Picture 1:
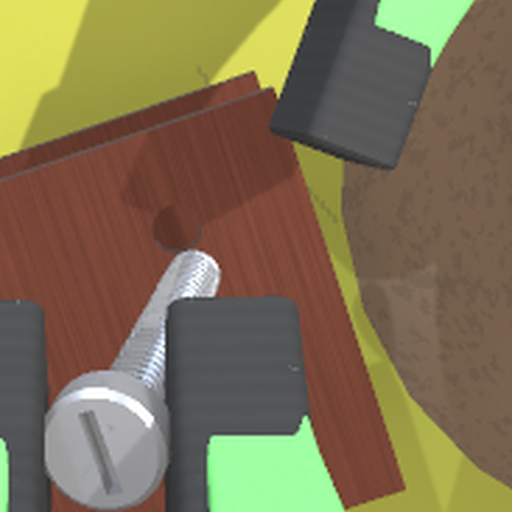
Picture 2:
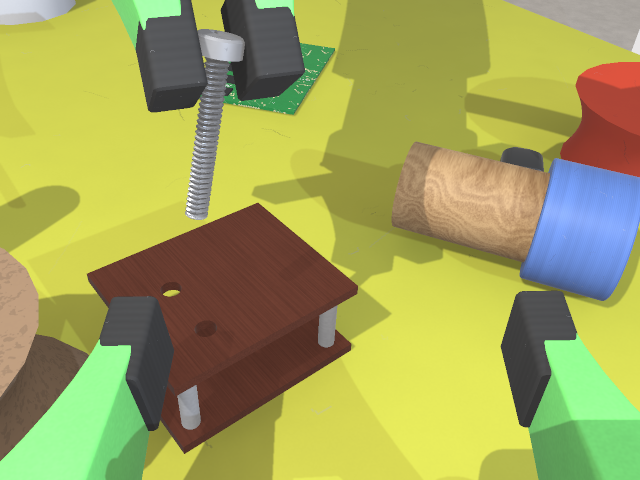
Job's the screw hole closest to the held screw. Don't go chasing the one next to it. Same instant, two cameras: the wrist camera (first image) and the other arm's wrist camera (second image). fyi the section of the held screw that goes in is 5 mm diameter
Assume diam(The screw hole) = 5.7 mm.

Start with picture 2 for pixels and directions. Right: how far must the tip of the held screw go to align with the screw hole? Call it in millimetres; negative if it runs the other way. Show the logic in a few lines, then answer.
Tip at (196, 215), screw hole at (205, 328)
Gap along the axis ≈ 37.7 mm
Pushed straight in, it lands at (207, 334)
Its miss has a component of 1.3 px right
Scale that way ≈ 4.02 px/mm
Offset = 1.3 / 4.02 = 0.3 mm
Answer: -0.3
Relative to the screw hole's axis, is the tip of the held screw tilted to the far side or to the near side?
near side
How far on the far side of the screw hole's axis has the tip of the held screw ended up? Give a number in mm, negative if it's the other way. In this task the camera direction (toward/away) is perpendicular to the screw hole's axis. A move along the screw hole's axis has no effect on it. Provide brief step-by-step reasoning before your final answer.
Tip at (196, 215), screw hole at (205, 328)
Gap along the axis ≈ 37.7 mm
Pushed straight in, it lands at (207, 334)
Its miss has a component of 5.8 px to the near side
Scale that way ≈ 2.93 px/mm
Offset = 5.8 / 2.93 = 2.0 mm
Answer: -2.0
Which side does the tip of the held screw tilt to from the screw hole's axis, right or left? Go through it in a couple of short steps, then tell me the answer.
Tip at (196, 215)
30 mm back along its center line: (215, 77)
If it were straight, that would be at (183, 86)
The difference has a component of 32.7 px right
At about 5.35 px/mm, that's 32.7 / 5.35 = 6.1 mm
Its tail end leans asin(6.1 / 30) = 12° that way, so its tip points left
Answer: left
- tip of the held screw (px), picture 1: (194, 274)
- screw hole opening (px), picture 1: (177, 229)
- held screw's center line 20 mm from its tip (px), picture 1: (151, 356)
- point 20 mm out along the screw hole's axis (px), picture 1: (185, 261)
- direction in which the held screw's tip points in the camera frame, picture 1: [0.24, -0.25, 0.94]
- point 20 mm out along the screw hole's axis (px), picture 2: (200, 270)
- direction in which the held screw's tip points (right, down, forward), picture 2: [-0.21, 0.88, 0.42]
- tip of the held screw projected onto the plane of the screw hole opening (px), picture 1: (176, 211)
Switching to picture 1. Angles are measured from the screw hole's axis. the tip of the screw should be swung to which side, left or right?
left
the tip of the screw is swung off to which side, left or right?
right
